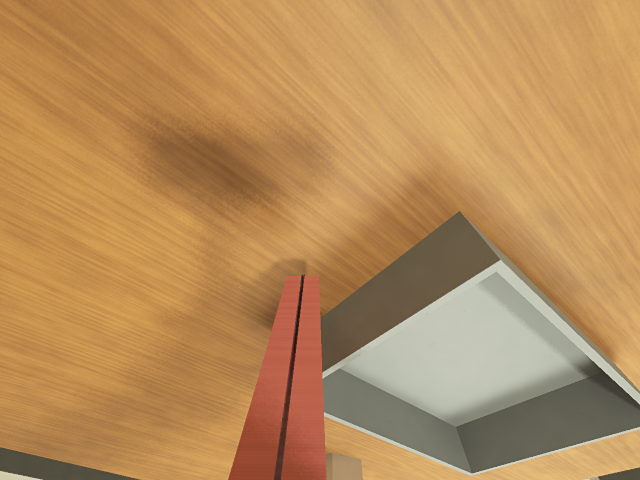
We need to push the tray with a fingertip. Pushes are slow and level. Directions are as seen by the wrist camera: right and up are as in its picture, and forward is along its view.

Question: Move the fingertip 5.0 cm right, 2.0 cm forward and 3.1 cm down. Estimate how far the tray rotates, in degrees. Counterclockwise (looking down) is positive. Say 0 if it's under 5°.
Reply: 0

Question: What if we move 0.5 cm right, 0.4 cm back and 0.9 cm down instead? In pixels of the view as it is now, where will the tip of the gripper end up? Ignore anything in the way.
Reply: [314, 305]

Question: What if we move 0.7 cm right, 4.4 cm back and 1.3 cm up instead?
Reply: [319, 265]
